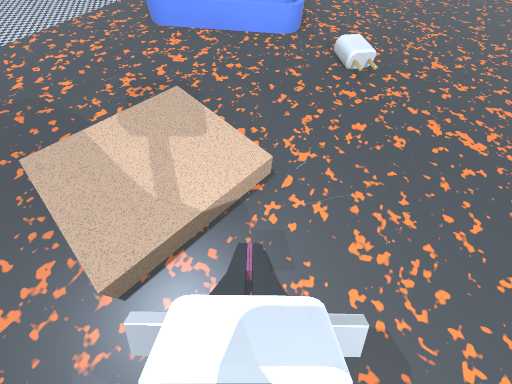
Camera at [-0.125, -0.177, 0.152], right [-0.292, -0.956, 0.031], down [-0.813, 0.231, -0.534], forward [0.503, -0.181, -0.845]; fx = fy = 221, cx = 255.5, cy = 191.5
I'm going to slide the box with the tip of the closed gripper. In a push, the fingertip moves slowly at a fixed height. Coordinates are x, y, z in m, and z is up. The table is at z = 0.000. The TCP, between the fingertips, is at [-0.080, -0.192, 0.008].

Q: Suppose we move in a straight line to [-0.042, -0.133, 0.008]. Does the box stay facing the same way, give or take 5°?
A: No
